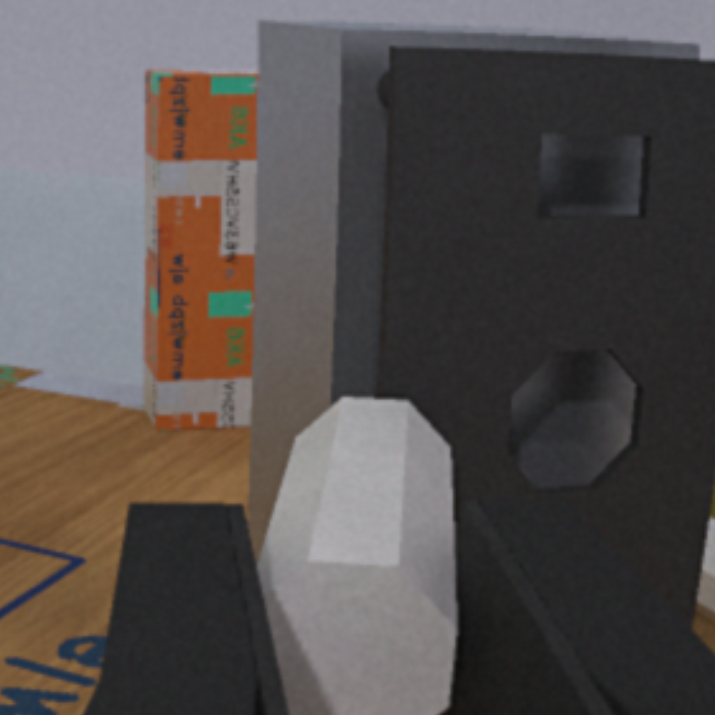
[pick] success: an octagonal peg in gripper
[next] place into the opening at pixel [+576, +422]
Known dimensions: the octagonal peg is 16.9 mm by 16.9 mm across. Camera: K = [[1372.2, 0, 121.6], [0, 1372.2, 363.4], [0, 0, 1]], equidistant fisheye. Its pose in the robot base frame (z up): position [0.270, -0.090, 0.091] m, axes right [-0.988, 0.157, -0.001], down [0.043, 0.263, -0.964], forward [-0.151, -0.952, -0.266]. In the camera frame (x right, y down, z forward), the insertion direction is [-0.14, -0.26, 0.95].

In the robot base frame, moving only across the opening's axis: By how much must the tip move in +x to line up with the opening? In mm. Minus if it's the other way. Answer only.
-26.2
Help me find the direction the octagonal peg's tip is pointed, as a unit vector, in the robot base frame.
[-0.36, -0.93, 0.00]
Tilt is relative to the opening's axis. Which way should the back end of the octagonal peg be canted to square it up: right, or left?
It should be canted right.
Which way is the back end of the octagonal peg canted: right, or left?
It's canted left.
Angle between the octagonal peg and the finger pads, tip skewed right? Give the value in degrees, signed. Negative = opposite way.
12
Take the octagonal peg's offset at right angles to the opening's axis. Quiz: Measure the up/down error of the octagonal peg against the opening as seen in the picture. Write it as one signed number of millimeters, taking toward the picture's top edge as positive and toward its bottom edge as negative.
-3.5 mm
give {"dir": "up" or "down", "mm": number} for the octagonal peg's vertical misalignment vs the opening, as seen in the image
{"dir": "down", "mm": 3.5}
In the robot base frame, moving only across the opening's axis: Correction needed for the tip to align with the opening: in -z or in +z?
+z
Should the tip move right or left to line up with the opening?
Right
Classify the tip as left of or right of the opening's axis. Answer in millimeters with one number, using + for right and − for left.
-26.2
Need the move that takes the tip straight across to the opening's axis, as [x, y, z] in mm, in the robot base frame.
[-26.2, 0.5, 3.4]
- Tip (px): (371, 473)
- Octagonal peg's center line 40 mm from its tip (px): (349, 635)
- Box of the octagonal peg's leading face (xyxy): [293, 397, 449, 545]
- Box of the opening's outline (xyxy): [507, 349, 642, 493]
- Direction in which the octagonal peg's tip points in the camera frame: [0.21, -0.26, 0.94]
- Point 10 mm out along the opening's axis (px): (615, 449)
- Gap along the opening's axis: 3.1 mm
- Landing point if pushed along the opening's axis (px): (362, 463)
